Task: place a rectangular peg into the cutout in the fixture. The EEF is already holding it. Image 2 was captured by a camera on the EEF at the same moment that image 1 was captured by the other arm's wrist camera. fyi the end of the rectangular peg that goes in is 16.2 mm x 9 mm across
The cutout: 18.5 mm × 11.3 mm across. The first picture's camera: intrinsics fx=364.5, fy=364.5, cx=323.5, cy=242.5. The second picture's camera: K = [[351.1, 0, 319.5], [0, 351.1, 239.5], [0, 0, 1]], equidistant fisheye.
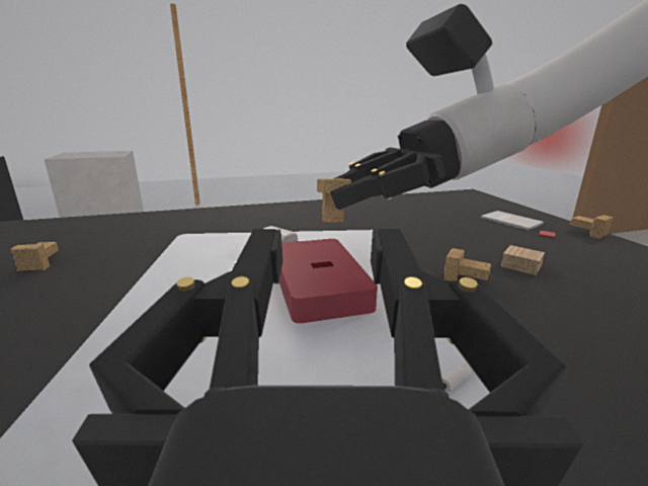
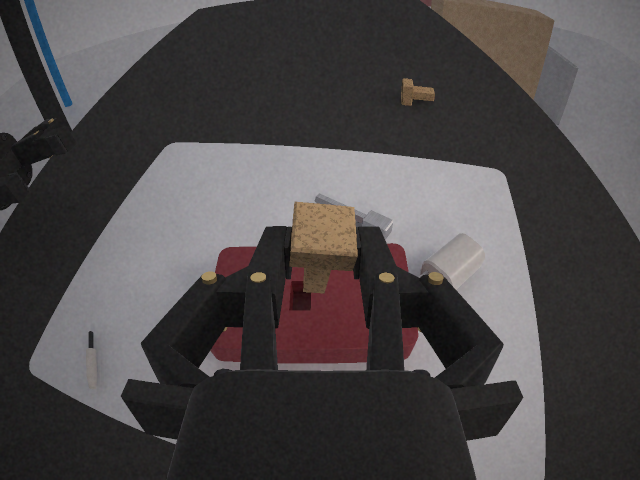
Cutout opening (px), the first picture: (322, 264)
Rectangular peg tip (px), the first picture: (332, 221)
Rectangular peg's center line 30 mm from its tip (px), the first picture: (333, 185)
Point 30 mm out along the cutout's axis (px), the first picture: (322, 231)
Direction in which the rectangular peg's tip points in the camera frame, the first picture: [-0.02, 0.98, 0.19]
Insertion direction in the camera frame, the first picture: [0.00, 0.93, 0.36]
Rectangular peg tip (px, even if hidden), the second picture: (313, 277)
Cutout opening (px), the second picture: (300, 295)
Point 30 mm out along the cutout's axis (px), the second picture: (294, 262)
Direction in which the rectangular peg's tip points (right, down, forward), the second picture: [-0.12, 0.59, 0.80]
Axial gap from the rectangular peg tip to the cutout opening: 34.1 mm
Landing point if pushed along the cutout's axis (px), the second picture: (317, 314)
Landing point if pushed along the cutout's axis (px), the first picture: (332, 259)

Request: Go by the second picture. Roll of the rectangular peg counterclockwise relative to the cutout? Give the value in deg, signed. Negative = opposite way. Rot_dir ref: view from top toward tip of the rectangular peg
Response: 0.0

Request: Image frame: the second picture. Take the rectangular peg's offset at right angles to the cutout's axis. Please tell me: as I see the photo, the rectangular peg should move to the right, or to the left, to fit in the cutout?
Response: To the left

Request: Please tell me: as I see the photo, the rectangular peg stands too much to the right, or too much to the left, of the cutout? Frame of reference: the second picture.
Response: Too much to the right

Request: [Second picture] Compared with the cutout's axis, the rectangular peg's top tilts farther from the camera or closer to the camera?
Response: Closer

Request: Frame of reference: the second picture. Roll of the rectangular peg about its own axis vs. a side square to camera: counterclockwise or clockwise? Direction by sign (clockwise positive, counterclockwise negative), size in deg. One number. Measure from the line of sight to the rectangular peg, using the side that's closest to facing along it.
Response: -9.4

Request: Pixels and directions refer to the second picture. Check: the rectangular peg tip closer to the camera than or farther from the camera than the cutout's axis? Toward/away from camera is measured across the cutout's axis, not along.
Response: Closer

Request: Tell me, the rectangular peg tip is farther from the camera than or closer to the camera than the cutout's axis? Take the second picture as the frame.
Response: Closer

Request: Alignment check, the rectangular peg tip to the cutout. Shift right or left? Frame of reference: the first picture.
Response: Left

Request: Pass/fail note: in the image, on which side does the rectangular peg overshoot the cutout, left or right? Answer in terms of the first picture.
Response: Right

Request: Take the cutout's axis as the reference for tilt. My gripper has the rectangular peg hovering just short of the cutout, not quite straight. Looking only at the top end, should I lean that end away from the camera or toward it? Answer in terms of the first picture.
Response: Toward the camera.
